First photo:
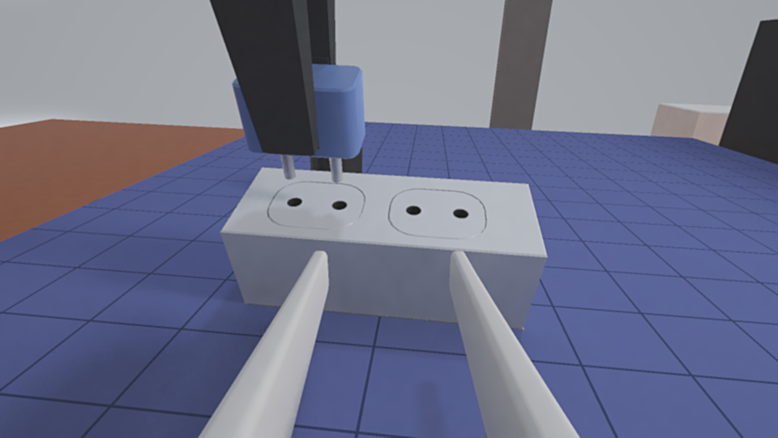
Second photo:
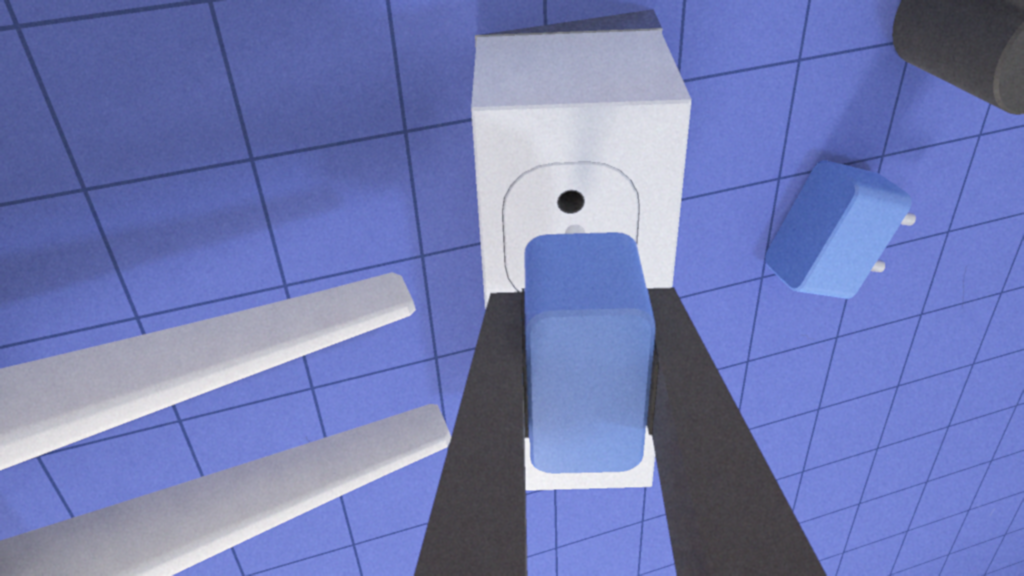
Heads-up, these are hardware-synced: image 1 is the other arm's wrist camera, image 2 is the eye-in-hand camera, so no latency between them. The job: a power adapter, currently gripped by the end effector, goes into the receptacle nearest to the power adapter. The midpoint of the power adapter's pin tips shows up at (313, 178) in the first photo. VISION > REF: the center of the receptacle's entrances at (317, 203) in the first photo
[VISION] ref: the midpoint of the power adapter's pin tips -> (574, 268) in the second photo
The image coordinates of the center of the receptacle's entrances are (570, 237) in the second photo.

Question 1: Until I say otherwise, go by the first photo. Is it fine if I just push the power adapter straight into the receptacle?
Yes. It's lined up and straight, so guide it straight in.
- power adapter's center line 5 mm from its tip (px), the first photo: (312, 168)
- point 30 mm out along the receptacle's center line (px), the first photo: (307, 138)
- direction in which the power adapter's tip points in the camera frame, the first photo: [0.00, 0.77, 0.64]
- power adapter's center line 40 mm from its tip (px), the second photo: (588, 395)
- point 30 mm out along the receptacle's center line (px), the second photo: (580, 317)
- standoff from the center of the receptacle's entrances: 12.3 mm
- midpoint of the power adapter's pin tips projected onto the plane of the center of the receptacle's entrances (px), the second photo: (570, 237)
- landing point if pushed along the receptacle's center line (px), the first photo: (317, 203)
